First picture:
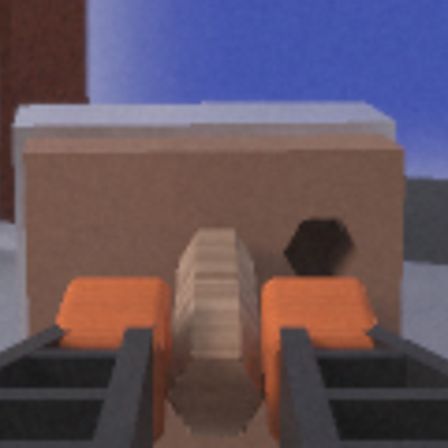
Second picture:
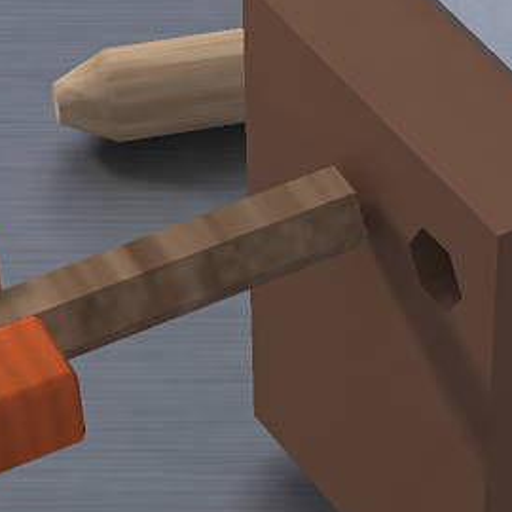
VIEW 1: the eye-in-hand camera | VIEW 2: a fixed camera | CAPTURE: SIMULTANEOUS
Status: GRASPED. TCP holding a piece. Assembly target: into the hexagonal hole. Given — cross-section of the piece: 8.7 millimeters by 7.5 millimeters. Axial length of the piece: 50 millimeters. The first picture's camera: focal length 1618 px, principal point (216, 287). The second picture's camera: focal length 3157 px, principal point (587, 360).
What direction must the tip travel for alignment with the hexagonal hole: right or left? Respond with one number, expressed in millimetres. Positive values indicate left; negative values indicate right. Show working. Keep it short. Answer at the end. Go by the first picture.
Tip at (216, 261), hexagonal hole at (321, 251)
Gap along the axis ≈ 1.8 mm
Pushed straight in, it lands at (215, 258)
Its miss has a component of 106.4 px left
Scale that way ≈ 8.45 px/mm
Offset = 106.4 / 8.45 = 12.6 mm
Final answer: -12.6
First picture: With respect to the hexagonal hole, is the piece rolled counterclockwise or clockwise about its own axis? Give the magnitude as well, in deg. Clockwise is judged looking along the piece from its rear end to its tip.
0 deg
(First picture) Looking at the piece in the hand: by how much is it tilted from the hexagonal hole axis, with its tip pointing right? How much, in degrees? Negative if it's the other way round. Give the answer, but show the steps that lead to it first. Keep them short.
Tip at (216, 261)
30 mm back along its center line: (216, 333)
If it were straight, that would be at (242, 322)
The difference has a component of 26.5 px left
At about 10.13 px/mm, that's 26.5 / 10.13 = 2.6 mm
Its rear end leans asin(2.6 / 30) = 5° that way, so its tip points right
Final answer: 5
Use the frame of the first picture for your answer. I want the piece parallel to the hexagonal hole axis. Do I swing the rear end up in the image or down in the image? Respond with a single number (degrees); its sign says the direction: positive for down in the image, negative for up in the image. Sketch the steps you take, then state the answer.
Tip at (216, 261)
30 mm back along its center line: (216, 333)
If it were straight, that would be at (242, 322)
The difference has a component of 11.1 px down in the image
At about 9.88 px/mm, that's 11.1 / 9.88 = 1.1 mm
Its rear end leans asin(1.1 / 30) = 2° that way, so its tip points up in the image
Final answer: -2
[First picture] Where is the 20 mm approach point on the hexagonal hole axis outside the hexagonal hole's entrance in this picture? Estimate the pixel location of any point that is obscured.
(349, 288)
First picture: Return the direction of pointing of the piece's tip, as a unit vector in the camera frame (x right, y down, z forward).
[0.00, -0.25, 0.97]
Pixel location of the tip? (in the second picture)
(347, 205)
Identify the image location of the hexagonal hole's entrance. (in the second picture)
(435, 270)
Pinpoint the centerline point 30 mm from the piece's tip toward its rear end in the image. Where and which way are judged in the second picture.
(65, 313)
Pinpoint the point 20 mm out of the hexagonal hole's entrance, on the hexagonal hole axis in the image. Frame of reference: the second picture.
(256, 350)
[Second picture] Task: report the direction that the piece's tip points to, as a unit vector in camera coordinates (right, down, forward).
[0.86, -0.36, 0.37]
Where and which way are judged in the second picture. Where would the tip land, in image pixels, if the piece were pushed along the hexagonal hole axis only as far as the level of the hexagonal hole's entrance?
(363, 199)
